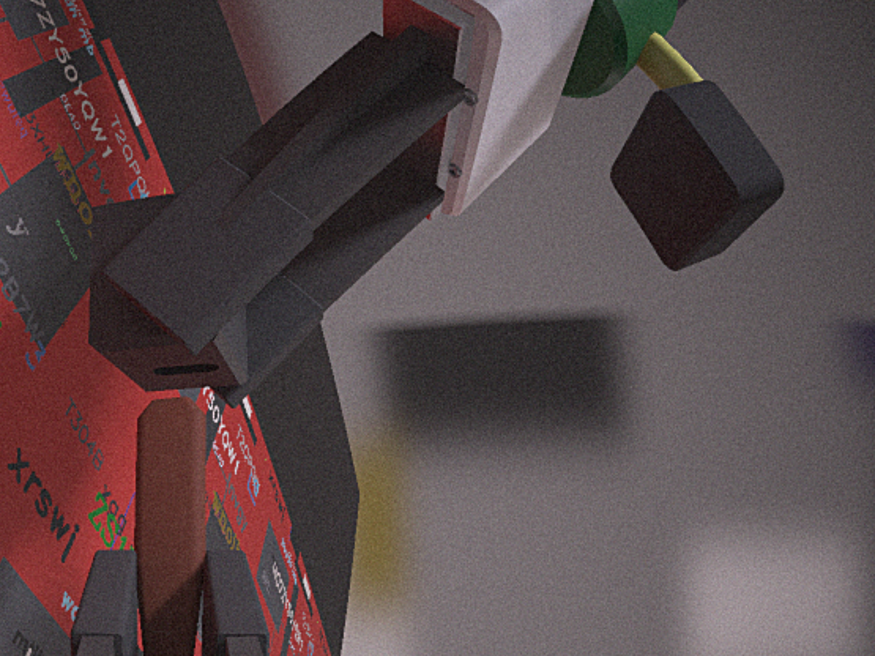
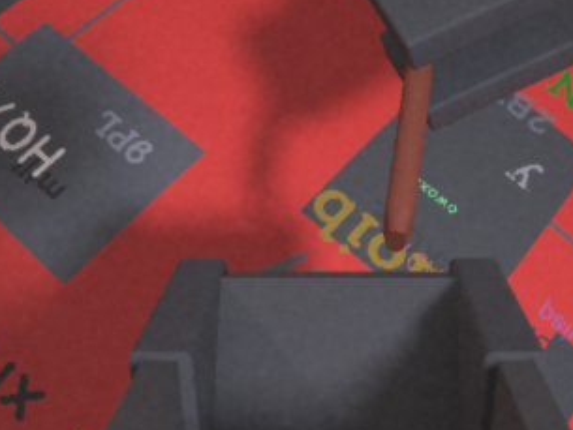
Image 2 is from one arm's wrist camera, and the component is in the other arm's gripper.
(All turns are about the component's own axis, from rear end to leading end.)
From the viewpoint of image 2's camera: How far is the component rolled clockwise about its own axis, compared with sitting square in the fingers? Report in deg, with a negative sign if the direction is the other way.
14.9
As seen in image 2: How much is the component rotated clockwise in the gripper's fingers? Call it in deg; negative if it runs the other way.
14.9
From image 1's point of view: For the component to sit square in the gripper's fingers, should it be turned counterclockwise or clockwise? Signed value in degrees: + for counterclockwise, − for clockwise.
-14.9
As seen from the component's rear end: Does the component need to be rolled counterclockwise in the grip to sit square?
no
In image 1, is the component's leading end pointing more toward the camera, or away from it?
away
